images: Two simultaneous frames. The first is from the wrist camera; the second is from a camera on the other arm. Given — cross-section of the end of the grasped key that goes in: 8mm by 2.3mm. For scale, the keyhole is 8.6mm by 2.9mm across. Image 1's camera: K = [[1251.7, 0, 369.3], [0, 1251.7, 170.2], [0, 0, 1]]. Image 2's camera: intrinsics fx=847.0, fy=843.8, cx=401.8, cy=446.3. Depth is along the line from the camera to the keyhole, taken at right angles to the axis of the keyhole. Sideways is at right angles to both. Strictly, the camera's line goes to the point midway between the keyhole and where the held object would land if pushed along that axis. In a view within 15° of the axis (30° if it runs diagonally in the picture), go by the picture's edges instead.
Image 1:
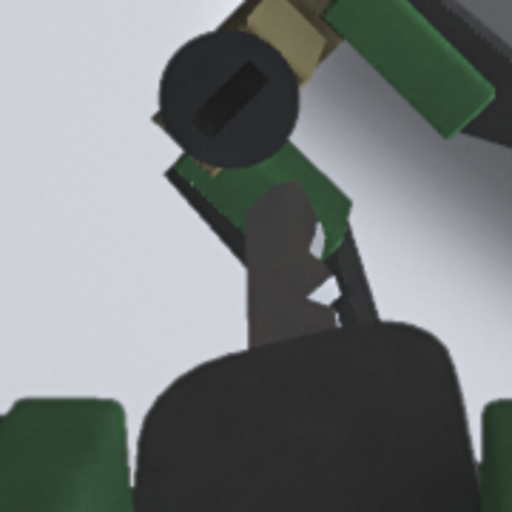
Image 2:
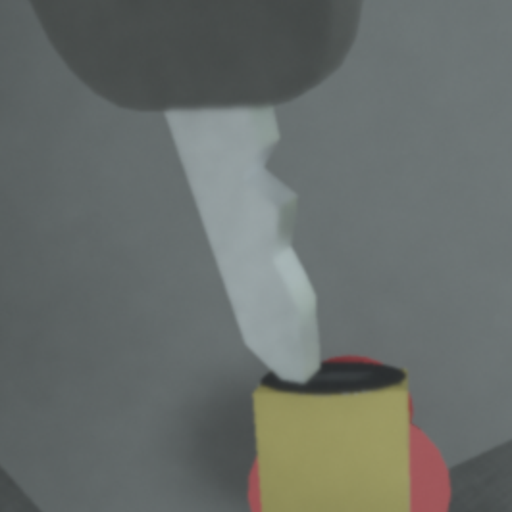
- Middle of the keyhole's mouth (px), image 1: [229, 100]
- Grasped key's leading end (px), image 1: [289, 191]
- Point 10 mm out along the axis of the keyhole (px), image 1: [213, 123]
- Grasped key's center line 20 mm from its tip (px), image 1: [296, 332]
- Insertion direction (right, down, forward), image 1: [0.04, -0.27, 0.96]
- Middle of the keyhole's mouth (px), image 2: [334, 377]
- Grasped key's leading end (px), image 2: [300, 373]
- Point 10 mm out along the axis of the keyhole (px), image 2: [329, 272]
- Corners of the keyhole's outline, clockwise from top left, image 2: [291, 374], [379, 373], [377, 380], [287, 381]
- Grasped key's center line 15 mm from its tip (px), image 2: [247, 203]
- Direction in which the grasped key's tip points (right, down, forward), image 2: [0.19, 0.78, 0.59]
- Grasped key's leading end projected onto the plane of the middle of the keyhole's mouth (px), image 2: [302, 405]
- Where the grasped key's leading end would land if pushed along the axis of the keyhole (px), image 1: [291, 183]

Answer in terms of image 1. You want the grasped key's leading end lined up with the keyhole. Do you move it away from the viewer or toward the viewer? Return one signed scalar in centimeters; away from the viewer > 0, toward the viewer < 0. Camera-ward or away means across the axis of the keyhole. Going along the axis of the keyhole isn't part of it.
-0.5

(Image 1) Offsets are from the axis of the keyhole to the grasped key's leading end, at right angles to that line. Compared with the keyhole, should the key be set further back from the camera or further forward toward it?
Further forward

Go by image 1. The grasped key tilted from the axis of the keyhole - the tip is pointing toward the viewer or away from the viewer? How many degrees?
Toward, 16°

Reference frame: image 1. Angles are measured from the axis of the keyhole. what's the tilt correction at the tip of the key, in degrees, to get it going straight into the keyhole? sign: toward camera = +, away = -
-16°

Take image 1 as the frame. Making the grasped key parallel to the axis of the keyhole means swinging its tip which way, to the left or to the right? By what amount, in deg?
Right, 15°

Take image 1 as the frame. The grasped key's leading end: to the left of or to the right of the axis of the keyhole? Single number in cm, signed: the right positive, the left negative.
+0.9

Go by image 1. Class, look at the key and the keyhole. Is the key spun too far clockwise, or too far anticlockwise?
clockwise
